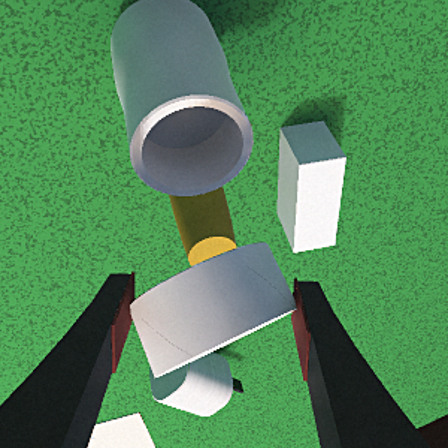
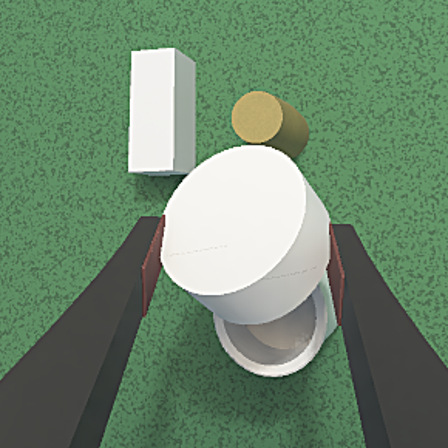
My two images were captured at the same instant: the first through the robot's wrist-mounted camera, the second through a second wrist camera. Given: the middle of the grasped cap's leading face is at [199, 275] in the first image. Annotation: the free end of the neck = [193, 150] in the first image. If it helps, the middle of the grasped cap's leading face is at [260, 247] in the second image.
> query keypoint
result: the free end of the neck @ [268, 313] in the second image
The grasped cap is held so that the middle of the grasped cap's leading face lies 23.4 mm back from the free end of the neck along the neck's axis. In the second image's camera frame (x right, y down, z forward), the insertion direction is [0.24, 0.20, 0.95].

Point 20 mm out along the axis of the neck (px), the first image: [209, 205]
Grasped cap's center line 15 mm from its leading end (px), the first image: [226, 338]
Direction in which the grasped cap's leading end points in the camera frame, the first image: [-0.41, -0.85, 0.33]
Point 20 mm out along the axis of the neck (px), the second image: [249, 329]
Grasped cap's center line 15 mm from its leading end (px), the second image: [231, 215]
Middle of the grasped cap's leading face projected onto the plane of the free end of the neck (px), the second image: [280, 241]
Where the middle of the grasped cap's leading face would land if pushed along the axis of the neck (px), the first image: [183, 207]

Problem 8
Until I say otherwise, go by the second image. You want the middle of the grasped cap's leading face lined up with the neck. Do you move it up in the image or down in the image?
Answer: Down

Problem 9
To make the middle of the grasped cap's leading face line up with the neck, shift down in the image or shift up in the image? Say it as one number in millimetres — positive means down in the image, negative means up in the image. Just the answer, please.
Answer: 18

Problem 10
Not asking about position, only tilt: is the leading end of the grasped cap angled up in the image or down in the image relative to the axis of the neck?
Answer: Down

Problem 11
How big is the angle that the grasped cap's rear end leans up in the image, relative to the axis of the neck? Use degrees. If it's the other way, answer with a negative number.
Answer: 29.2

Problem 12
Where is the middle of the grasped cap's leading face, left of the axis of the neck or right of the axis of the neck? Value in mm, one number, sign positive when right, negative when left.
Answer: 3

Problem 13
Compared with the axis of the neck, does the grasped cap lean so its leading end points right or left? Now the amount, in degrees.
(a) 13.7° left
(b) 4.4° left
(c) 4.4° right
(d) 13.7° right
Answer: d

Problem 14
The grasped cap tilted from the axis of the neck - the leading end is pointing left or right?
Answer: Right

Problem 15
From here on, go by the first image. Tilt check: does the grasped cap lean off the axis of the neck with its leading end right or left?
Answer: Left

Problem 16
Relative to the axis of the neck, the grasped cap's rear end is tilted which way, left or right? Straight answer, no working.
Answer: Right
